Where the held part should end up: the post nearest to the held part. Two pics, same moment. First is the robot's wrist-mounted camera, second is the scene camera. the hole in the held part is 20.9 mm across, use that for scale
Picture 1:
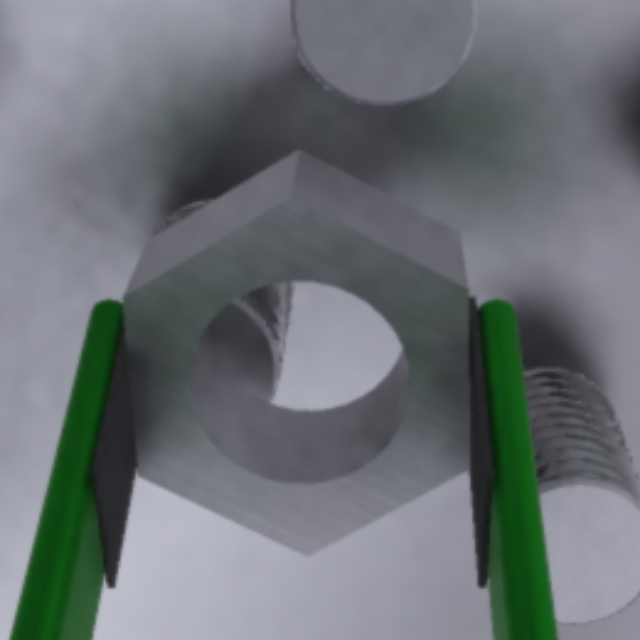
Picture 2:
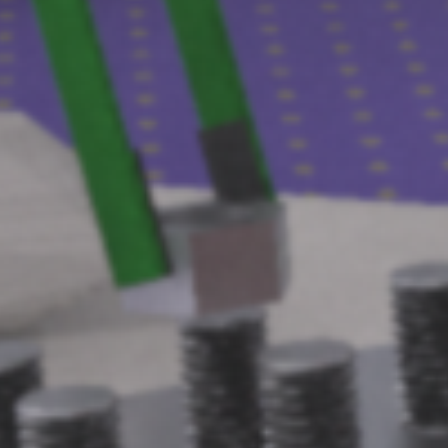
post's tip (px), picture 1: (192, 368)
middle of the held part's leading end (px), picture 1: (307, 319)
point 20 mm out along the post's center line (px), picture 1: (171, 448)
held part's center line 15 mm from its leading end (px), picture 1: (300, 376)
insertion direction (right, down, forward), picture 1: [0.00, -0.35, 0.94]
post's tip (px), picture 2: (221, 310)
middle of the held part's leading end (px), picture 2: (209, 297)
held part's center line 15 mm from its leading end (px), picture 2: (202, 225)
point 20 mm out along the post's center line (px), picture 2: (212, 217)
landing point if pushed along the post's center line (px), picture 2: (211, 328)
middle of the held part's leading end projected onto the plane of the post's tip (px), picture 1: (309, 297)

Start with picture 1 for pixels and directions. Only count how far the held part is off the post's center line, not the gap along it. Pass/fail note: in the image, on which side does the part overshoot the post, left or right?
Right

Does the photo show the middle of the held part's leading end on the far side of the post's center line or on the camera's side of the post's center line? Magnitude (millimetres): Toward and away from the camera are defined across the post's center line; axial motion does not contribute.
camera's side, 11 mm

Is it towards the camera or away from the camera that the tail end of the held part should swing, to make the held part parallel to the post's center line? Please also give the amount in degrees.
0 deg

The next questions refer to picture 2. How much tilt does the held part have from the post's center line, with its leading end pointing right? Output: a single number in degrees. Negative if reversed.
0

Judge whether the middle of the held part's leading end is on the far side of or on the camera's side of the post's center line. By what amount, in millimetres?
camera's side, 15 mm

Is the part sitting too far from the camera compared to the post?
No
